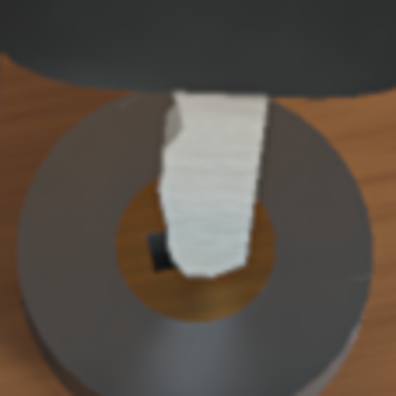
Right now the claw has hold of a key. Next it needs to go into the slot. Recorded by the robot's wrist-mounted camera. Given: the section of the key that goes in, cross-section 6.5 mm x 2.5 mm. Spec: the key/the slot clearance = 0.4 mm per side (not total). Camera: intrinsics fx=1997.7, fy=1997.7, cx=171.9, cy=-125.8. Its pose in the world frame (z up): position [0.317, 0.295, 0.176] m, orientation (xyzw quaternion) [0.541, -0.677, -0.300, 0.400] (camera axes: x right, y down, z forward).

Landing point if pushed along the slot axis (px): [198, 280]

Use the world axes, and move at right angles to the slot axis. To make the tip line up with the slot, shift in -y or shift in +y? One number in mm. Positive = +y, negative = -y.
-0.5
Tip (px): [200, 259]
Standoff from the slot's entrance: 4.6 mm

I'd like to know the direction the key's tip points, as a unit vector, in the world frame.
[-0.99, 0.11, 0.00]

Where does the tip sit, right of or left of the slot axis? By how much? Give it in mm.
Right, 0.4 mm
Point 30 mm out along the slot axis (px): [210, 79]
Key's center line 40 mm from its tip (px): [219, 19]

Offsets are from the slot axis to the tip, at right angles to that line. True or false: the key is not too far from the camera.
True

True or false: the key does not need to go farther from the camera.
False
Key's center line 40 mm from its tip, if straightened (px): [223, 17]
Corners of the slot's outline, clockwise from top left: [145, 234], [236, 216], [245, 254], [154, 273]

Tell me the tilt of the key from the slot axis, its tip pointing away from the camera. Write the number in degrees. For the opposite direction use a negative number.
0
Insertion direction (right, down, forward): [-0.02, 0.52, 0.86]
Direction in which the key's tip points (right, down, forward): [-0.02, 0.51, 0.86]

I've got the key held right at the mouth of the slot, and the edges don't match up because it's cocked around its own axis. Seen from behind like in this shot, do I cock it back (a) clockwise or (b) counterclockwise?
b

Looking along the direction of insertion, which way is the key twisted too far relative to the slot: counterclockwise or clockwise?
clockwise

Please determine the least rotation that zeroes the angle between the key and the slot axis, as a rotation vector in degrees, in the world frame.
[0, 0, 0]
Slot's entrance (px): [195, 244]
